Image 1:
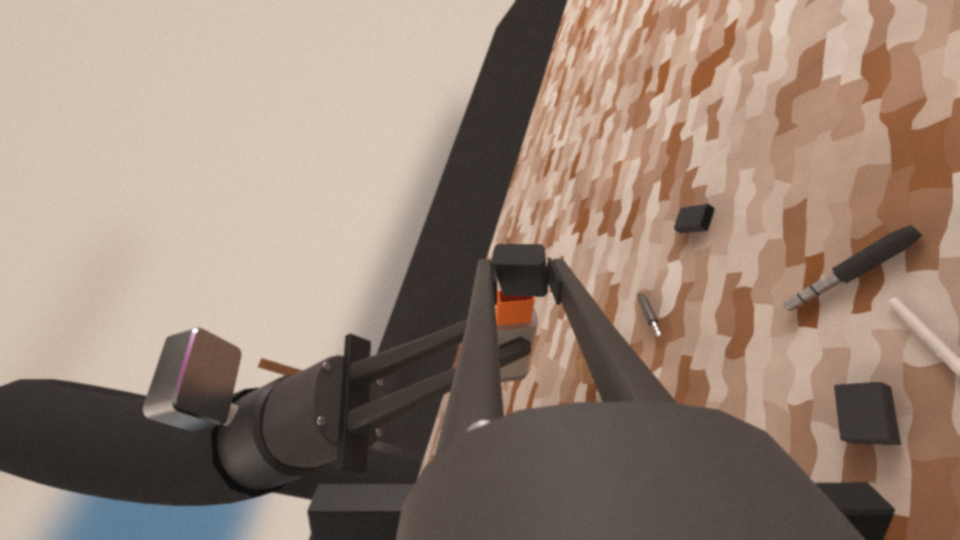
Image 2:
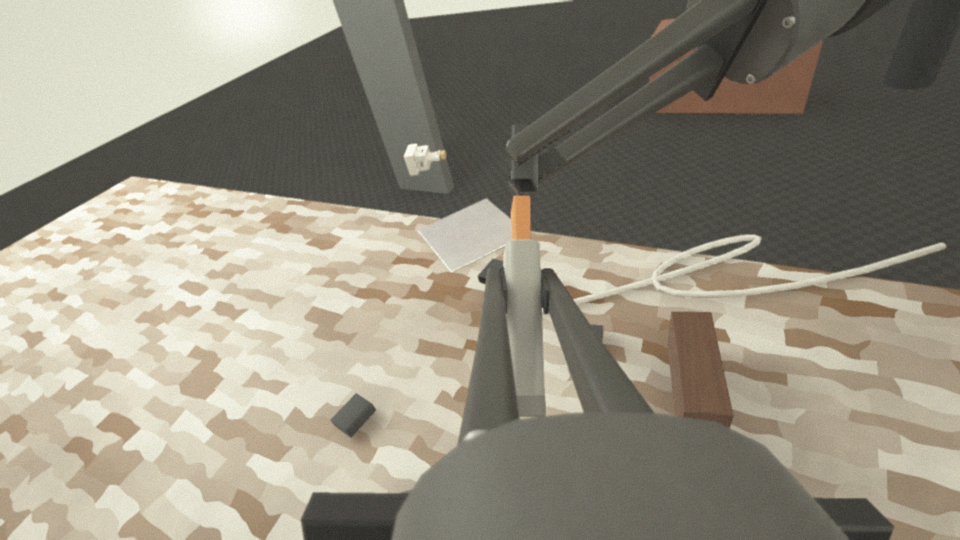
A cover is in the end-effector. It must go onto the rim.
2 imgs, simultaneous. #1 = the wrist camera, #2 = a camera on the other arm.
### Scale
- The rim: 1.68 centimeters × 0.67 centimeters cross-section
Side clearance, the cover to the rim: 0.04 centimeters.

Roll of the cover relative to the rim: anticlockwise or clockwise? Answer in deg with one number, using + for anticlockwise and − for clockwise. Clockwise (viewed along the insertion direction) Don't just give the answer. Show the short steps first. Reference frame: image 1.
Across its leading end, its midline runs from (502, 285) to (548, 287)
Matched to the rim, that would run from (502, 291) to (547, 282)
So it's rolled about 15° clockwise
So: -15

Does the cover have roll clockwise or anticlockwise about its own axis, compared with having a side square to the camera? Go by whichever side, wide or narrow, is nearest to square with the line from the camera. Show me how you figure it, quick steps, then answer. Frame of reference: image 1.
Across its leading end, its midline runs from (502, 285) to (548, 287)
Square to the camera, that would run from (502, 291) to (547, 282)
So it's rolled about 15° clockwise
So: Clockwise

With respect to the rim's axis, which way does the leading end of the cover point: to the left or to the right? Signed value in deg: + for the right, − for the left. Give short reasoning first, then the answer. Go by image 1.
Leading end at (524, 286)
20 mm back along its center line: (519, 260)
If it were straight, that would be at (529, 259)
The difference has a component of 9.0 px to the left
At about 2.57 px/mm, that's 9.0 / 2.57 = 3.5 mm
Its rear end leans asin(3.5 / 20) = 10° that way, so its leading end points to the right
So: 10

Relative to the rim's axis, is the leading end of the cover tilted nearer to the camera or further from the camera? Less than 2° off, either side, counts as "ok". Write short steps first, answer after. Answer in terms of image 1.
Leading end at (524, 286)
20 mm back along its center line: (519, 260)
If it were straight, that would be at (529, 259)
The difference has a component of 2.5 px nearer to the camera
At about 2.06 px/mm, that's 2.5 / 2.06 = 1.2 mm
Its rear end leans asin(1.2 / 20) = 3° that way, so its leading end points further from the camera
So: Further

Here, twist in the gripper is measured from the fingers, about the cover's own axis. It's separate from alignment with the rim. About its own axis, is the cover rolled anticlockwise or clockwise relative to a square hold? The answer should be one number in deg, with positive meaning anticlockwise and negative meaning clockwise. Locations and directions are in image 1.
-9

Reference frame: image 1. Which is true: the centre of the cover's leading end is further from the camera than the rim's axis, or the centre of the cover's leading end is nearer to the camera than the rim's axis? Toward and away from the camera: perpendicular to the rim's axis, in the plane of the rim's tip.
Nearer
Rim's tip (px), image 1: (515, 295)
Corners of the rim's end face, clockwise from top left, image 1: (496, 290), (532, 287), (535, 300), (498, 303)
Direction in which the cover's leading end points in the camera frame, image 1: [0.18, 0.54, 0.82]
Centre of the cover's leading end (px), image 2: (524, 185)
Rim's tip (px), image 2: (520, 204)
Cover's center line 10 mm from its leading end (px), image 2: (525, 164)
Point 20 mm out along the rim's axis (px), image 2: (519, 164)
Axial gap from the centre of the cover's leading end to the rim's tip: 10.9 mm
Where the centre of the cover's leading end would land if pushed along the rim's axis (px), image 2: (525, 207)
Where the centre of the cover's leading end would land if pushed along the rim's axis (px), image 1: (522, 299)
